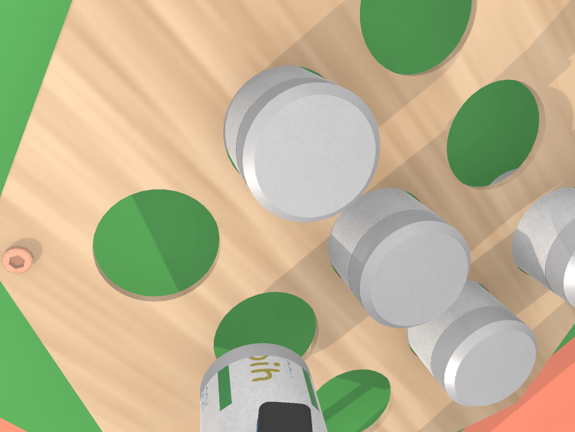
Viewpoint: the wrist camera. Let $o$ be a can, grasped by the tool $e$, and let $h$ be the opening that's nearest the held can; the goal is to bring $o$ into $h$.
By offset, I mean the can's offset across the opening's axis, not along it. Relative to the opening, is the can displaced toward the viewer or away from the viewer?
Away from the viewer

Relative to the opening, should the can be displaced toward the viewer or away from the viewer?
Toward the viewer

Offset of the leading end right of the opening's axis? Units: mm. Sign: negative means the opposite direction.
-7.1

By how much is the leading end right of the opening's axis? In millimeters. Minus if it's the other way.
-7.1
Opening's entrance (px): (267, 338)
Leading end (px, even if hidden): (255, 383)
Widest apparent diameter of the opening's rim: 109 px
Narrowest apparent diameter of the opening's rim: 85 px
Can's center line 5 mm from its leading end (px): (257, 396)
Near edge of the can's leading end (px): (242, 347)
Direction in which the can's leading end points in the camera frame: [-0.16, -0.42, 0.89]
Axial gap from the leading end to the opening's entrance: 10.4 mm
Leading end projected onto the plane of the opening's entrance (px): (248, 358)
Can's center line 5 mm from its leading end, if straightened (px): (259, 395)
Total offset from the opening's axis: 8.3 mm
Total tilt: 6°
